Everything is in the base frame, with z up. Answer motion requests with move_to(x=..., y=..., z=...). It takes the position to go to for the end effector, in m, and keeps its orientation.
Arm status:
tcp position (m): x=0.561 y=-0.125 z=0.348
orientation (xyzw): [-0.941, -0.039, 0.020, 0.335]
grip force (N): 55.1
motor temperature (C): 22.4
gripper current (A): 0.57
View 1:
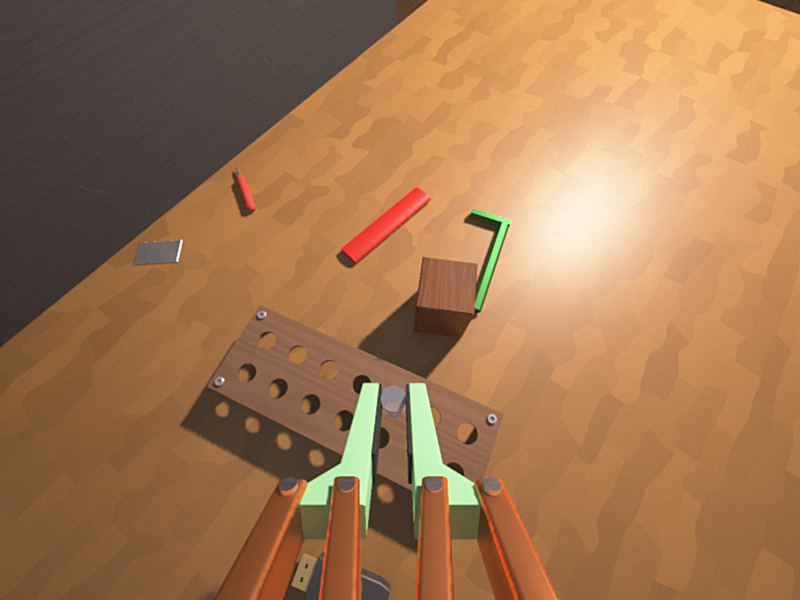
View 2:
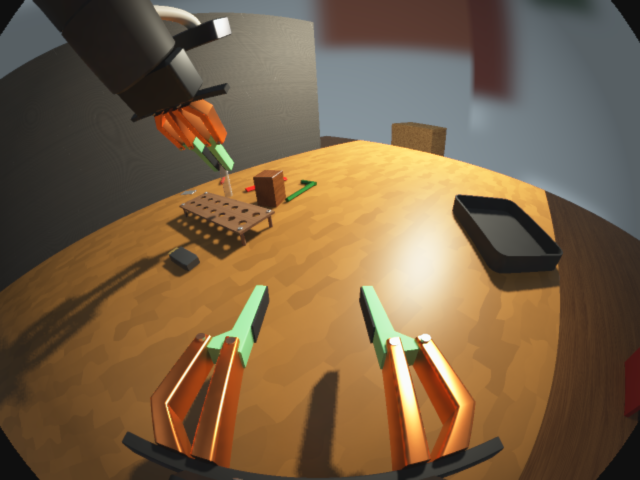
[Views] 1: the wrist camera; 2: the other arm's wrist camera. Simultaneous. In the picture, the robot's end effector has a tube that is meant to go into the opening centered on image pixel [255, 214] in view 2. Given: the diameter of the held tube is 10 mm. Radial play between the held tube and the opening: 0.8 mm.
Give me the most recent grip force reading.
55.1 N
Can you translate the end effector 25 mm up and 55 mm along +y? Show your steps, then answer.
Now at x=0.561 y=-0.125 z=0.348
Move by x=0.000 y=0.055 z=0.025
x: 0.561 + 0.000 = 0.561
y: -0.125 + 0.055 = -0.070
z: 0.348 + 0.025 = 0.373
Answer: move_to(x=0.561, y=-0.070, z=0.373)
